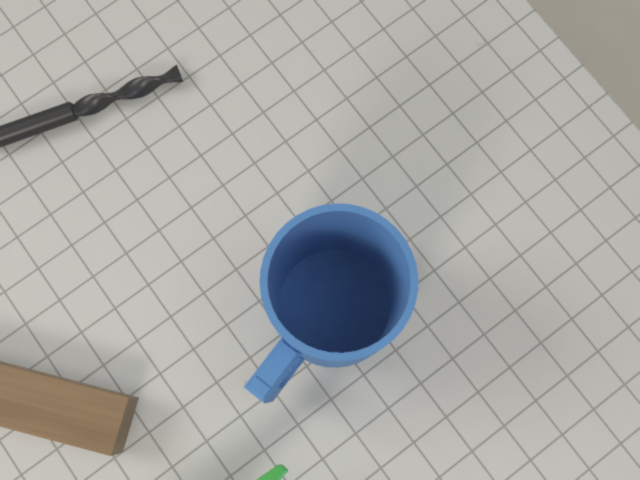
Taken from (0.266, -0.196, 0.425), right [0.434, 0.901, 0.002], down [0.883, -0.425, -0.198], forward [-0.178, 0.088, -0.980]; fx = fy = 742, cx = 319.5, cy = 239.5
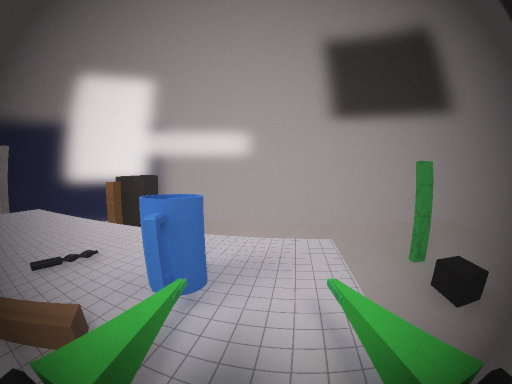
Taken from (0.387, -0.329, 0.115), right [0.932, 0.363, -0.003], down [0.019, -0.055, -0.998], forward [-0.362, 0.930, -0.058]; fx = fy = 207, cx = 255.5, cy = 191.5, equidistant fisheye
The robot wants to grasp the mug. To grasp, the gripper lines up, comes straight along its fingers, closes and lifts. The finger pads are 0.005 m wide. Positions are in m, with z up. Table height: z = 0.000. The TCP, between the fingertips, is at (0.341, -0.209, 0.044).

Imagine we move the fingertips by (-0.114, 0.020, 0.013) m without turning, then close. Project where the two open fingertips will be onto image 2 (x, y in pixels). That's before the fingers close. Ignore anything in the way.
(121, 235) and (205, 241)

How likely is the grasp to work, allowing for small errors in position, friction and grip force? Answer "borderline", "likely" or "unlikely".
likely
